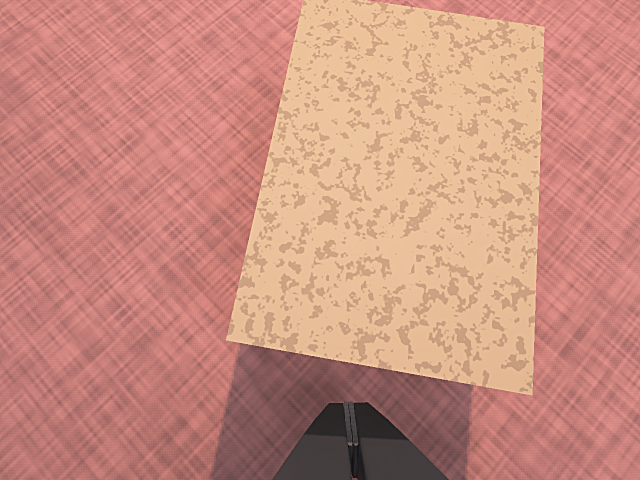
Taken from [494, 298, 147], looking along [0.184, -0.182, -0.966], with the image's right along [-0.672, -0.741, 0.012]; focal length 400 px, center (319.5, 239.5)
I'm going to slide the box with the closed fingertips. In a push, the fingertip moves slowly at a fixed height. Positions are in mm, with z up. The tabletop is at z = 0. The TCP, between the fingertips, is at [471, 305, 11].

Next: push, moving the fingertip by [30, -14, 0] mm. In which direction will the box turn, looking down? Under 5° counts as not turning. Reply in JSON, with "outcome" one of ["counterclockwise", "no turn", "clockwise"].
{"outcome": "clockwise"}

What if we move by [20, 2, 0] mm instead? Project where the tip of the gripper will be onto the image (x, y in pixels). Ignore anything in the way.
[302, 371]
